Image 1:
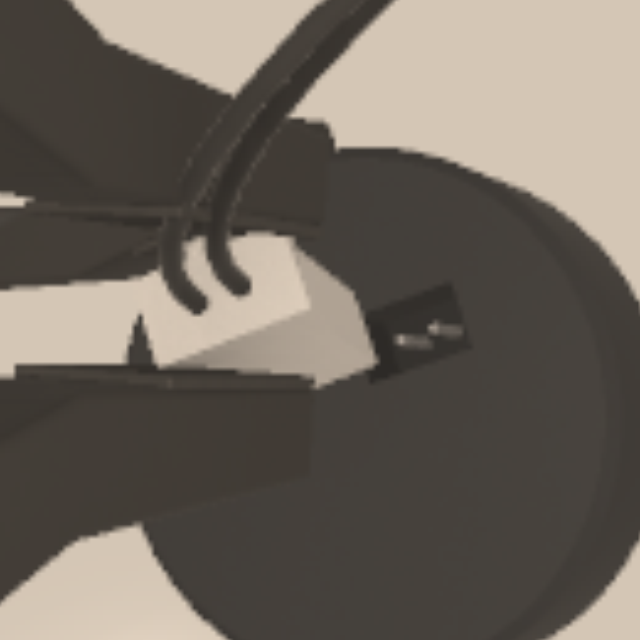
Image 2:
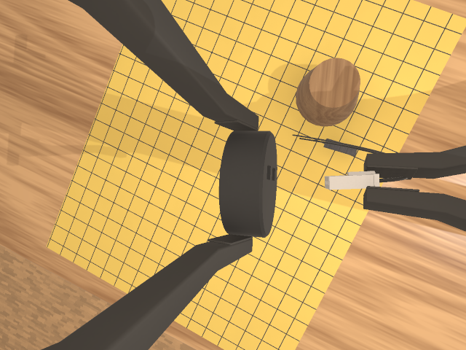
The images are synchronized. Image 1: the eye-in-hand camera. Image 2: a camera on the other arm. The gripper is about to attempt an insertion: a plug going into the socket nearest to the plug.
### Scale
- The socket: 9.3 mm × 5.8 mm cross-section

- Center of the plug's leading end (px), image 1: [308, 351]
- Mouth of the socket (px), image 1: [410, 333]
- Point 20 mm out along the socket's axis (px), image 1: [314, 318]
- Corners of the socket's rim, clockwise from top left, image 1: [350, 318], [451, 281], [472, 348], [370, 384]
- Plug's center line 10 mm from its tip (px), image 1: [266, 324]
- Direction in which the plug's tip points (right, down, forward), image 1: [0.33, 0.23, 0.91]
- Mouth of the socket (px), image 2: [273, 174]
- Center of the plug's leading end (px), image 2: [326, 182]
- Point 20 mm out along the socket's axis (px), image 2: [319, 176]
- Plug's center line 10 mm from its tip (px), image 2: [350, 181]
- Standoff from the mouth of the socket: 22.9 mm
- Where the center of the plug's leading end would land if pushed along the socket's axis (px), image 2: [273, 180]
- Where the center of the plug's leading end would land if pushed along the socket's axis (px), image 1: [420, 364]
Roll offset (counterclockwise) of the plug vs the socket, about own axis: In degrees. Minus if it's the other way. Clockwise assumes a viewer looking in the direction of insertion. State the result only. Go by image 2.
3
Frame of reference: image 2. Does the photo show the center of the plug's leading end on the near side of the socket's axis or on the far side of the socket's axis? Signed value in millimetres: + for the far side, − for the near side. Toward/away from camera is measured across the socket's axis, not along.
-0.1
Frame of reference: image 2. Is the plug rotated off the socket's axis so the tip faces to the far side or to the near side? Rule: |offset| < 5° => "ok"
Near side
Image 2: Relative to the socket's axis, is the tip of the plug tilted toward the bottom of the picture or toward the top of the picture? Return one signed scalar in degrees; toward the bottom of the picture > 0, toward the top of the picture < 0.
5
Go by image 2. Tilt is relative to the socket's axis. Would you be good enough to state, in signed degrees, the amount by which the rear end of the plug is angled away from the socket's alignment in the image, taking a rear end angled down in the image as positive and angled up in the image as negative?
-5°
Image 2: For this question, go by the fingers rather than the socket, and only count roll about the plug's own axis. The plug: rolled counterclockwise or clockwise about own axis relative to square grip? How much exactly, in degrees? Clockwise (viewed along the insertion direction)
Counterclockwise, 25°
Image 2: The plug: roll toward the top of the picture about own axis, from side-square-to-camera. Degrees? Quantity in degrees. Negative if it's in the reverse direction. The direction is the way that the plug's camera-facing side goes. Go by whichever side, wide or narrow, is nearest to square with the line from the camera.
-3
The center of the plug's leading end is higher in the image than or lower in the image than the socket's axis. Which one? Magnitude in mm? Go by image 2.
Lower, 2.7 mm
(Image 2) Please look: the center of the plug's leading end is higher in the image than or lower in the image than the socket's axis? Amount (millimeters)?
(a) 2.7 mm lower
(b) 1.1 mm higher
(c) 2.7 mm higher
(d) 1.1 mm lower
a
